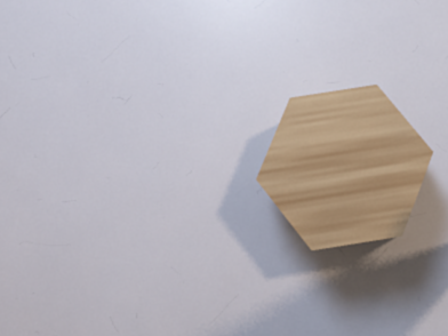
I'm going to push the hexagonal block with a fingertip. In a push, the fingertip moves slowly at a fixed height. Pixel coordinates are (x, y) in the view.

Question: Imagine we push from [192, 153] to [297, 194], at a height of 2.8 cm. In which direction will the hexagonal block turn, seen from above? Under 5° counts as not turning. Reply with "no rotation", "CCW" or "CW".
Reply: CCW
